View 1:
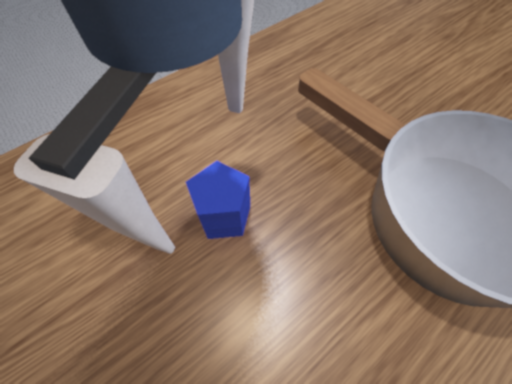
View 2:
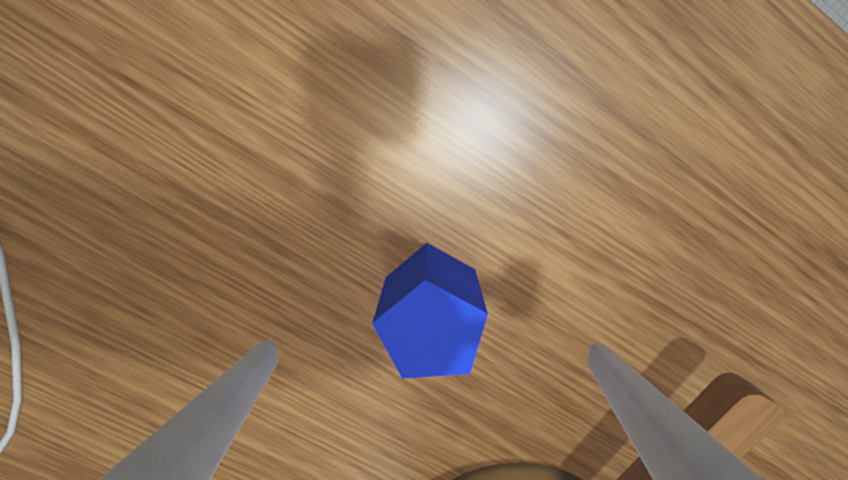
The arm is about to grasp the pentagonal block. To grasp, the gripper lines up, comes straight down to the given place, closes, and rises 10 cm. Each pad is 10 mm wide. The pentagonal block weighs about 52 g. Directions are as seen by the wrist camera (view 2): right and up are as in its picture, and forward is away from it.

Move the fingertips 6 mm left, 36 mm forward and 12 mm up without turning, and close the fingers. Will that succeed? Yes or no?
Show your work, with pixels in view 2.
Open fingertips: (294, 299) and (537, 300)
Their height above the table: 27 mm
Way in: clear.
The fingers overlap it by 18 mm from their tips.
Width at the pads: 43 mm
Once gripped, the pads press on it head-on.
Weight: about 52 g
Center of mass: (431, 308), 6 mm horizontally from the middle of where it's gripped
The pads can hold that.
Answer: Yes

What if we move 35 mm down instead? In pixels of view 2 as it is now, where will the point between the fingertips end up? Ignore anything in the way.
(431, 459)
